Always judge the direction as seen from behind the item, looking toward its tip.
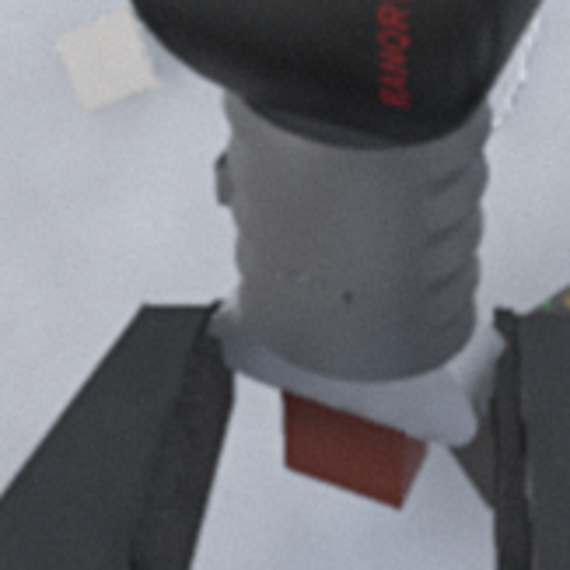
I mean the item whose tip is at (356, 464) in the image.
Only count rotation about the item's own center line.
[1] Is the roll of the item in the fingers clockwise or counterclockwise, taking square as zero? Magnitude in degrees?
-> Clockwise, 20°

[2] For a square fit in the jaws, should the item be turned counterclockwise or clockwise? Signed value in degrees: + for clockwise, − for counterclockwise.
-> -20
